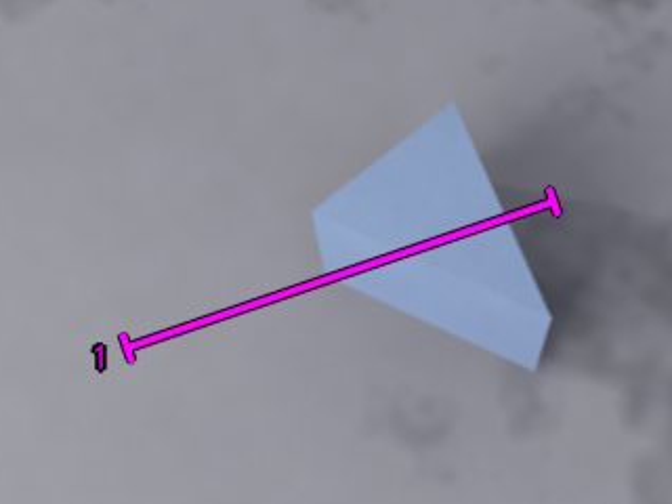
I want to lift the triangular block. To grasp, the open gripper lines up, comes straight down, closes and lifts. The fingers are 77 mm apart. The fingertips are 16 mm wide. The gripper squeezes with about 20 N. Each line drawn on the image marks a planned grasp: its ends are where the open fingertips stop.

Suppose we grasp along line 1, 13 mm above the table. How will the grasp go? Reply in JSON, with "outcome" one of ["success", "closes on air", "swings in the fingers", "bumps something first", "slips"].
{"outcome": "success"}
